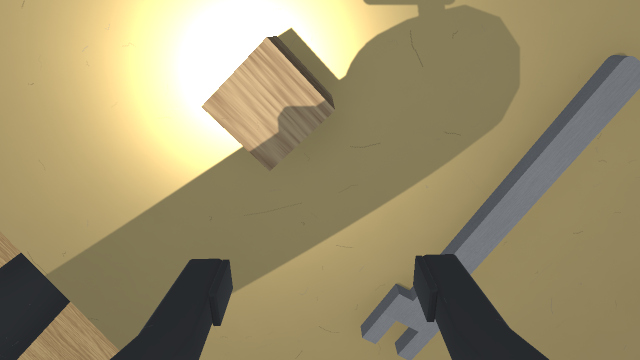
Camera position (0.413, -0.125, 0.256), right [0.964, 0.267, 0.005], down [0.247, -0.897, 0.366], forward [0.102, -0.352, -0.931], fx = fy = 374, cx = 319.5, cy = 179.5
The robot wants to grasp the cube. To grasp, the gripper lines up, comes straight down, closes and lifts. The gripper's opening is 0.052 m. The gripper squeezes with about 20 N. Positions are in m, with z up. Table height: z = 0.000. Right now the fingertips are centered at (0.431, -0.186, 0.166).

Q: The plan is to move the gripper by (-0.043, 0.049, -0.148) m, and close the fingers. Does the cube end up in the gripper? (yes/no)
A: no

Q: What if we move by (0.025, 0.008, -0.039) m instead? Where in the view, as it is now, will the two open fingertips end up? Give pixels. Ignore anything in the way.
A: (320, 210) and (456, 207)

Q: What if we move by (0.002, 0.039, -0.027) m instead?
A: (279, 123) and (443, 120)

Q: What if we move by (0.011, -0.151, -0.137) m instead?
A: (247, 328) and (314, 327)

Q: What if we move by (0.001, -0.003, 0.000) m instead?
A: (234, 282) and (415, 278)

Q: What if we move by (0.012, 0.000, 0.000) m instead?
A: (273, 282) and (453, 279)

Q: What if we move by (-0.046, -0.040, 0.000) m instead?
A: (62, 344) and (228, 341)
